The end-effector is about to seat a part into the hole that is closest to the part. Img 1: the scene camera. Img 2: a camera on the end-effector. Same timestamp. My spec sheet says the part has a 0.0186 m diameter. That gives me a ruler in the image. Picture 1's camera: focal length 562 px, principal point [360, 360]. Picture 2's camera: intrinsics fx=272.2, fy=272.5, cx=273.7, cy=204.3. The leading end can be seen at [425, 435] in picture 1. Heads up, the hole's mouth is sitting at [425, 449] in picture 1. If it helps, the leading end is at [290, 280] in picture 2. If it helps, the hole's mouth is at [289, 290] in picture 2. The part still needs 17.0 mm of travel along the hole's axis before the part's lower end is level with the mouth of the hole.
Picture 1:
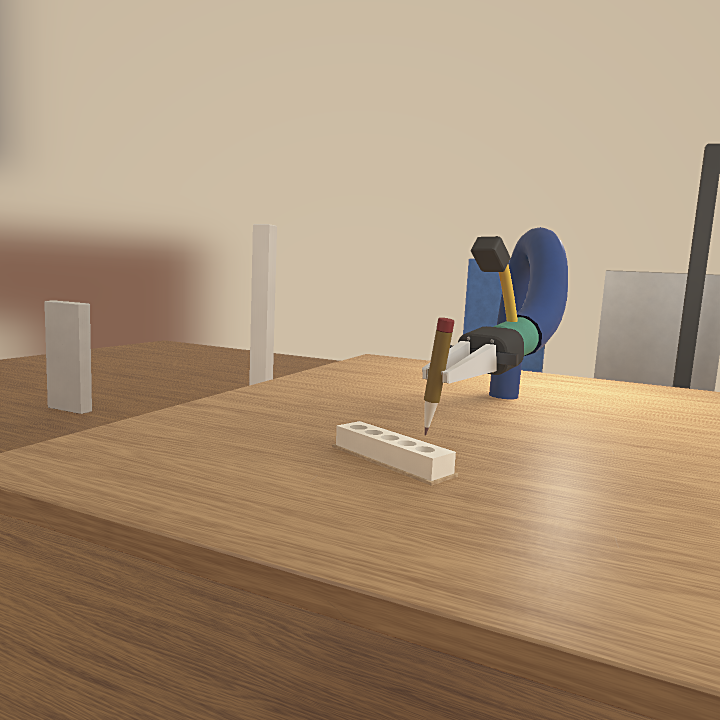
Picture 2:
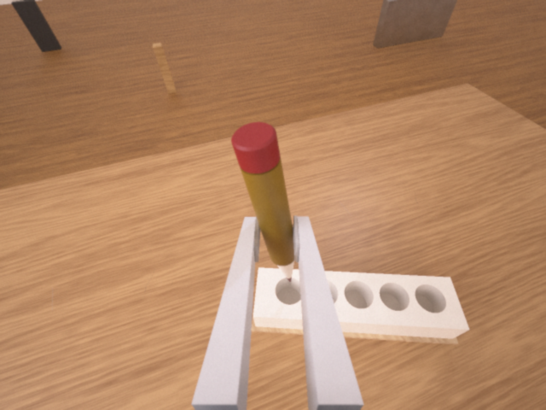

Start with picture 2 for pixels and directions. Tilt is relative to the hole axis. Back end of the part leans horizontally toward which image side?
Left
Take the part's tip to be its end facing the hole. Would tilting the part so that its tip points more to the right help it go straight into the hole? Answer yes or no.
no
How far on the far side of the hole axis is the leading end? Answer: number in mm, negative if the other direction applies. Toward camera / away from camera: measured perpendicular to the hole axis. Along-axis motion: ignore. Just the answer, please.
1.0
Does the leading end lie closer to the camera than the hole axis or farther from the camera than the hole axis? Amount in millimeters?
1.0 mm farther
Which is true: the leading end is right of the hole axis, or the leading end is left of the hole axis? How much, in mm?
0.3 mm right
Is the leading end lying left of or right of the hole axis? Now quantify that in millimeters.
0.3 mm right
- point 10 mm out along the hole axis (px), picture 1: [425, 441]
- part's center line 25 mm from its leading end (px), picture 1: [428, 415]
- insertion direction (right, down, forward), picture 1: [-0.05, 0.99, 0.15]
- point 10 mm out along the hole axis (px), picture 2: [289, 285]
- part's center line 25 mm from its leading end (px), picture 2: [286, 266]
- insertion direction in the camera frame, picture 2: [0.02, 0.64, 0.77]
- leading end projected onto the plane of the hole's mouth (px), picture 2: [289, 289]
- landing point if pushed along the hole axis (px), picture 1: [424, 449]
